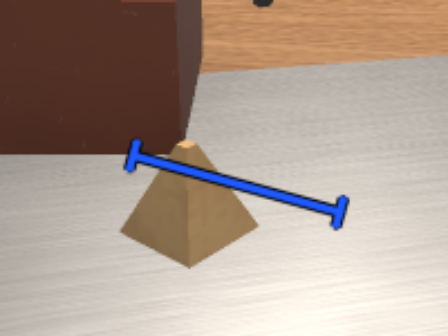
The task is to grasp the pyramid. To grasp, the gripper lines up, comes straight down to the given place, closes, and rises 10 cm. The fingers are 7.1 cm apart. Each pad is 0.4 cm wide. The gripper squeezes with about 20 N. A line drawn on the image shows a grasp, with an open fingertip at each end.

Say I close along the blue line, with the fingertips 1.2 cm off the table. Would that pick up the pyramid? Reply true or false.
false
